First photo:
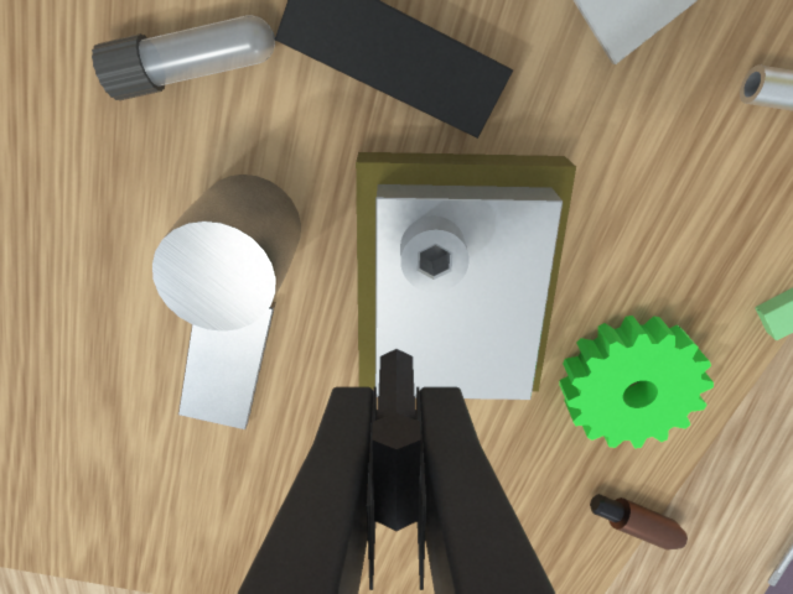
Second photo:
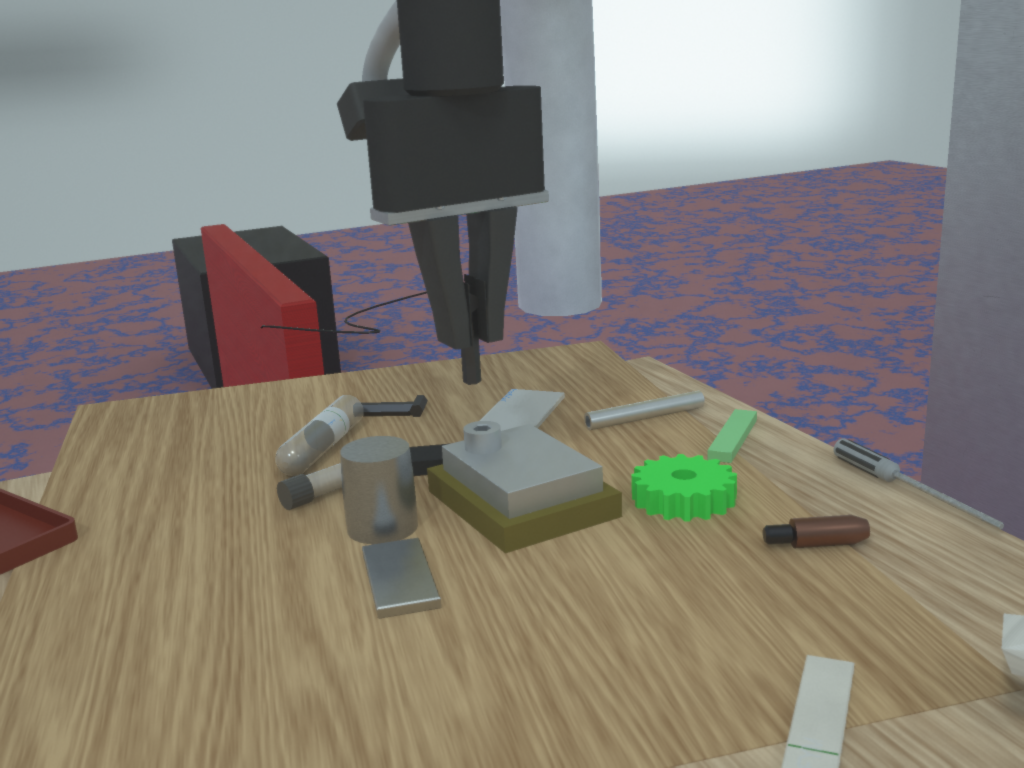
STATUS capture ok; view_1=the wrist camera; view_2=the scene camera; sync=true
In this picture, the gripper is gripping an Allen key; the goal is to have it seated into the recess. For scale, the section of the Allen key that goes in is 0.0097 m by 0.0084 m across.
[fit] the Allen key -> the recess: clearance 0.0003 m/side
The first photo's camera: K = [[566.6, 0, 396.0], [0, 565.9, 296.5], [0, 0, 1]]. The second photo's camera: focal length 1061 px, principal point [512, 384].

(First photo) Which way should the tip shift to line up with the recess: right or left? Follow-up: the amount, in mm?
12 mm right

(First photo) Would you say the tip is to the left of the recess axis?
Yes

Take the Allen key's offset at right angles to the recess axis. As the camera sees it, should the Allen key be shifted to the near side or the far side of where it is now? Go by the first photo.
the near side

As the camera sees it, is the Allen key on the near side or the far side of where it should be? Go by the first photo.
the far side

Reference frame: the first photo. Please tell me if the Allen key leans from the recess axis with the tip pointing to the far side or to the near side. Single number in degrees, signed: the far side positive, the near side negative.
0
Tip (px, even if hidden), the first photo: [396, 362]
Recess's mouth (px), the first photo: [434, 261]
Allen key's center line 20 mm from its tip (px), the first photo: [396, 412]
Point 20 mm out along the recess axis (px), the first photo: [439, 292]
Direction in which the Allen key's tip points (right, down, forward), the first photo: [0.00, -0.46, 0.89]
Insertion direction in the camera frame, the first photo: [0.00, -0.46, 0.89]
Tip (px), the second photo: [472, 382]
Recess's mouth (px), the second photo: [481, 427]
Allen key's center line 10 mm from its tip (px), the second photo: [471, 364]
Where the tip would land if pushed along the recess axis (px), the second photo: [476, 440]
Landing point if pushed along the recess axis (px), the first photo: [396, 303]

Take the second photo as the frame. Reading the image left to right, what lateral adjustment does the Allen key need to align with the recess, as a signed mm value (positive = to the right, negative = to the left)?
+4 mm

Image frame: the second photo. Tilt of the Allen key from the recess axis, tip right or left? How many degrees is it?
0°
